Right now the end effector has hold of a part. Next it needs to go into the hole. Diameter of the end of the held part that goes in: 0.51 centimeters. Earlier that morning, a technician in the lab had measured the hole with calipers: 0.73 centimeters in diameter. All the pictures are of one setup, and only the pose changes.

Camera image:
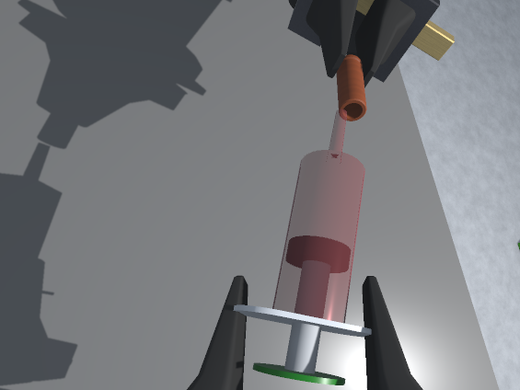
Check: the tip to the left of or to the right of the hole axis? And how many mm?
4.1 mm left
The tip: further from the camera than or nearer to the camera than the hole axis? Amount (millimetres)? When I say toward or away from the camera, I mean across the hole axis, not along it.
0.9 mm nearer
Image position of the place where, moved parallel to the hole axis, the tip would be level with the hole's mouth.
(341, 110)
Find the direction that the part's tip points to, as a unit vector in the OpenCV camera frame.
[0.16, -0.95, 0.26]
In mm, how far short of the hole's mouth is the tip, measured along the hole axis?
1.1 mm

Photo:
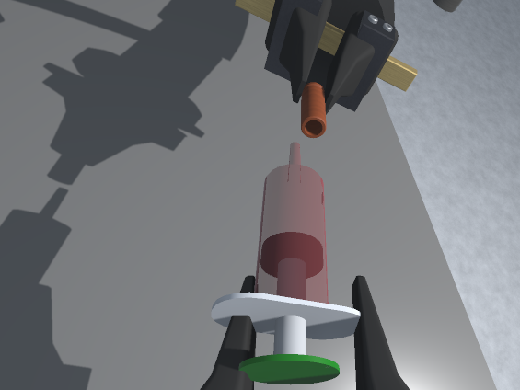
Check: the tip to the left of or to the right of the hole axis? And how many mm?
7.5 mm left
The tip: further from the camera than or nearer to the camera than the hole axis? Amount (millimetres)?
7.4 mm further
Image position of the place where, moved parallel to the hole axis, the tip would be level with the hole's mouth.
(295, 143)
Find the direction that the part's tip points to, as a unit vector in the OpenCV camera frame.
[0.00, -0.85, 0.53]
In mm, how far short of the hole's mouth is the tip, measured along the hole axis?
1.8 mm

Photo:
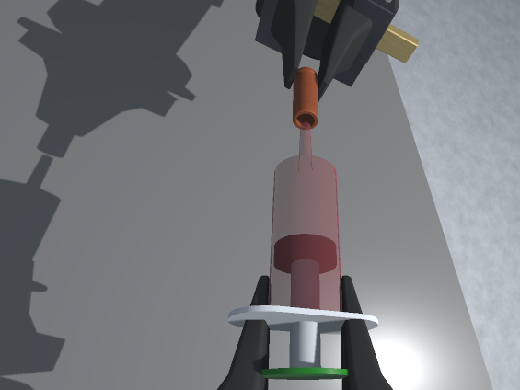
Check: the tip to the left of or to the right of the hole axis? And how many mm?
0.0 mm
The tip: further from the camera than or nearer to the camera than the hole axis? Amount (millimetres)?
0.0 mm
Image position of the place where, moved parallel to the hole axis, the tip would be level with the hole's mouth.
(305, 121)
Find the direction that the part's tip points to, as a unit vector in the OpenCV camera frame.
[0.00, -0.92, 0.39]
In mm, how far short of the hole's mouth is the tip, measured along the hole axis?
2.8 mm

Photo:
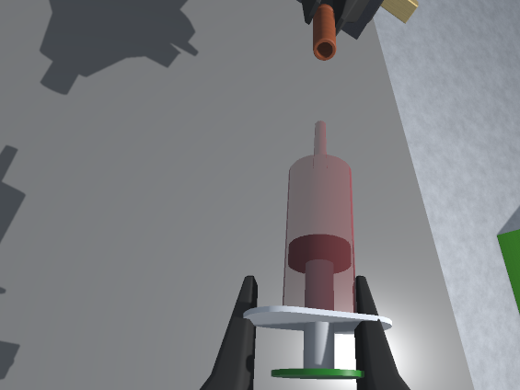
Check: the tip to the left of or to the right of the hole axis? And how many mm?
2.6 mm left
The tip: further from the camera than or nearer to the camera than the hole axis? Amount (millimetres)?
1.1 mm nearer
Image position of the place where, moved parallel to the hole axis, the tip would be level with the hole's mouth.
(318, 48)
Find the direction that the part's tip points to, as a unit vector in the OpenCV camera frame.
[0.02, -0.93, 0.38]
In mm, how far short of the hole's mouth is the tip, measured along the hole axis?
44.3 mm

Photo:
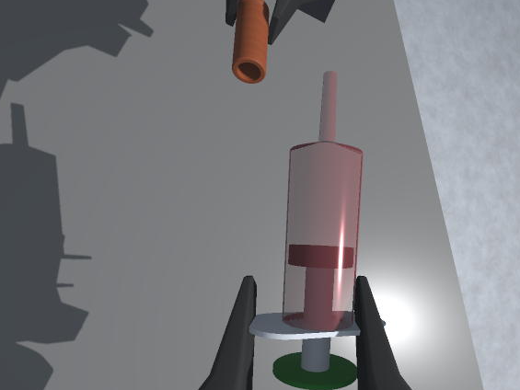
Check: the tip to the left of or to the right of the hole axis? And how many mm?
24.9 mm right
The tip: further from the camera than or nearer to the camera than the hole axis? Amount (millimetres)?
2.5 mm nearer
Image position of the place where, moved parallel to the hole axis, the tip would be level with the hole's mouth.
(330, 72)
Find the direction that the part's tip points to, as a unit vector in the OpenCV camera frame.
[0.05, -1.00, -0.07]
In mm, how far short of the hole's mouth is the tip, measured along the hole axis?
0.8 mm
